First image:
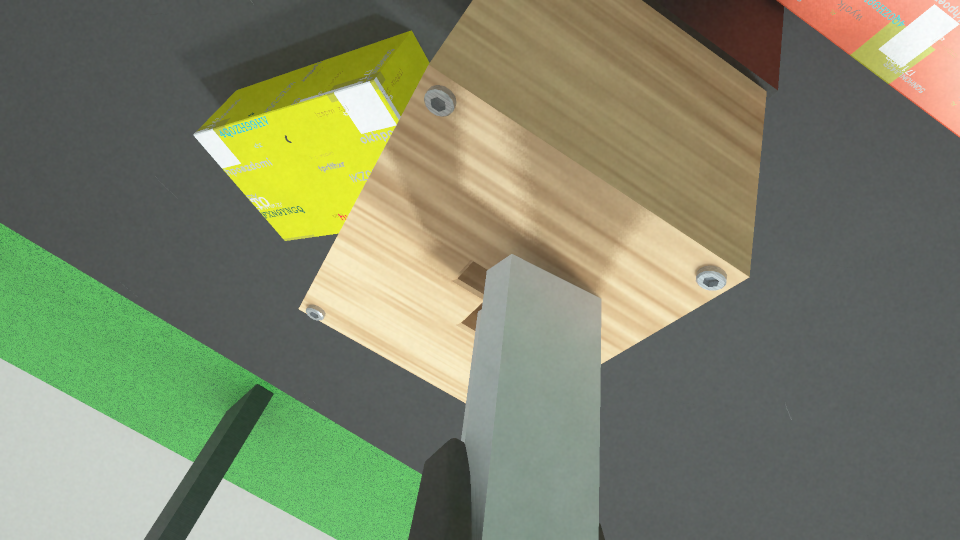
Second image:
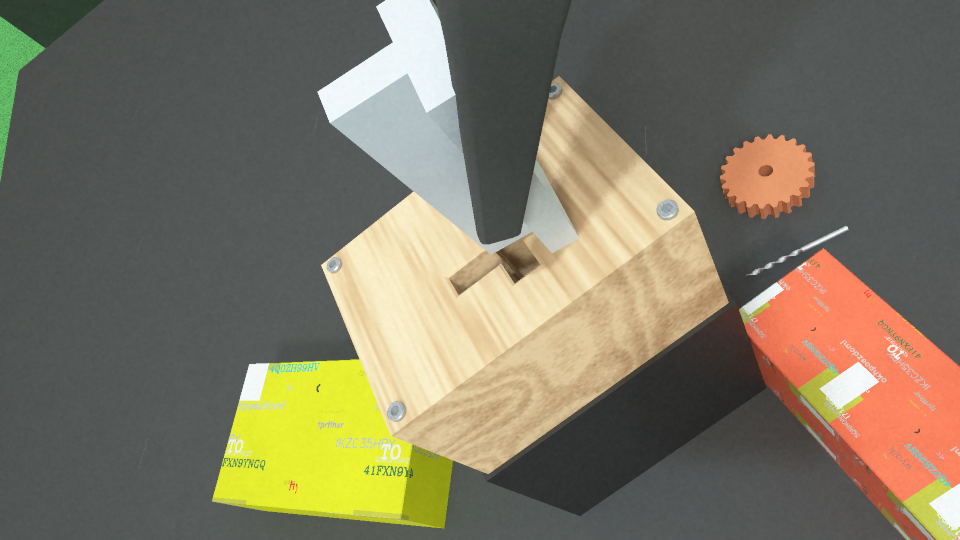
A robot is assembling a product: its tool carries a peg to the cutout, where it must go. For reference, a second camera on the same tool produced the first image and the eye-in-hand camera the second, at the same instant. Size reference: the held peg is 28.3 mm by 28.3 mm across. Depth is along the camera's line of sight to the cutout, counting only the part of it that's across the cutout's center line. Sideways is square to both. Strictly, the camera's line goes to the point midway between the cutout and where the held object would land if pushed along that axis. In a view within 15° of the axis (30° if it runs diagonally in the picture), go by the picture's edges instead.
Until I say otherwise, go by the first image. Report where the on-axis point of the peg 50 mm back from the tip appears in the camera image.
[504, 498]
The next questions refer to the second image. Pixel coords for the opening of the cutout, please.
[485, 260]
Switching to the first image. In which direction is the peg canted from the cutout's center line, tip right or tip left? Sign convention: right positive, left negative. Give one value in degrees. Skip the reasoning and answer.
-13.1
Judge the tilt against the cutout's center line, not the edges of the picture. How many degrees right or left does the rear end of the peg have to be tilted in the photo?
13.1° left.
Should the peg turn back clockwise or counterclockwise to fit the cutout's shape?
counterclockwise
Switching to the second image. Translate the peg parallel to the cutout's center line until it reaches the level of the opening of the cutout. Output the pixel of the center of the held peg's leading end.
[527, 229]
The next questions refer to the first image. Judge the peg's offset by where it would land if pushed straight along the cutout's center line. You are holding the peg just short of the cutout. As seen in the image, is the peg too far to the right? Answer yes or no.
Yes
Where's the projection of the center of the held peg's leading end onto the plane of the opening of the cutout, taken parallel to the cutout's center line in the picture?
[526, 286]
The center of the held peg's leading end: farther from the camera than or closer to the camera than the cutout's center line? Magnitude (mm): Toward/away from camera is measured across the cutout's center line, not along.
closer, 17 mm
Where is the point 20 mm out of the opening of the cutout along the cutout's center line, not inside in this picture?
[470, 371]
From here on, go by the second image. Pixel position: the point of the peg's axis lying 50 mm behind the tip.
[469, 165]
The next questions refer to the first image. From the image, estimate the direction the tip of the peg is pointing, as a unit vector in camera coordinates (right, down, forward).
[0.11, -0.83, 0.54]
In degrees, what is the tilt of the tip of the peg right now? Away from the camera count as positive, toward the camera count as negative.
-4.5°
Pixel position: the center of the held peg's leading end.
[522, 298]
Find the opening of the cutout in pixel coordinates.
[493, 313]
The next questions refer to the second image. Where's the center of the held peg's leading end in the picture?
[522, 223]
